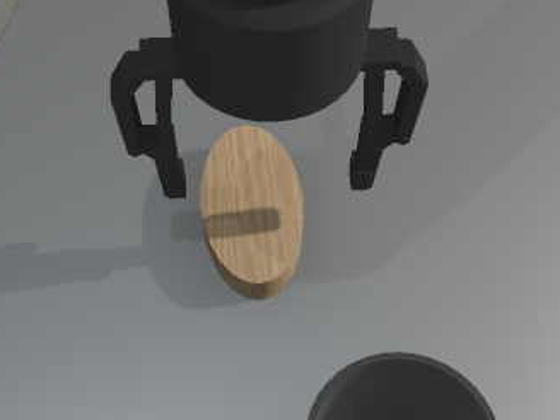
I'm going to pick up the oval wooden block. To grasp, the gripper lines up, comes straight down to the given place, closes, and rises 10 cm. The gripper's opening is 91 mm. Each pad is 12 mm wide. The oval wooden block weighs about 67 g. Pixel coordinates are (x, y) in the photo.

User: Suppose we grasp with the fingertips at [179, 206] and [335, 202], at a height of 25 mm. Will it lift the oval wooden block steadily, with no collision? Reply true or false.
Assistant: false
